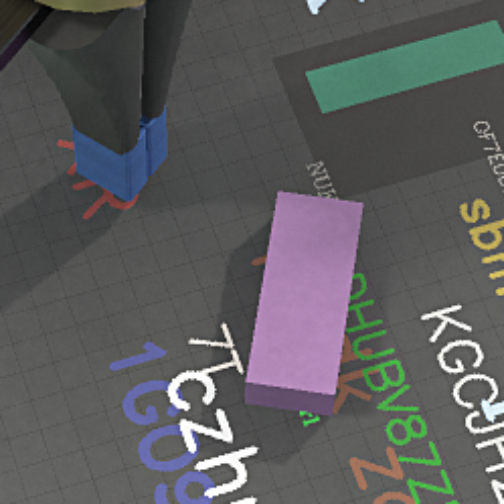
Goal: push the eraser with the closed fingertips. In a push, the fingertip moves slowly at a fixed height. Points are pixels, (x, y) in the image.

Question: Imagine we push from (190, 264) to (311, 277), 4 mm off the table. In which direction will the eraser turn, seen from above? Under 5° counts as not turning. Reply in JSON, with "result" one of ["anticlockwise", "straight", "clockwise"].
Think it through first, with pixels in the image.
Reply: In the image, it goes mostly right.
The center of mass is at (304, 302).
The push's line passes above the center of mass.
Pushing right, above the center of mass, turns it clockwise.
Answer: {"result": "clockwise"}
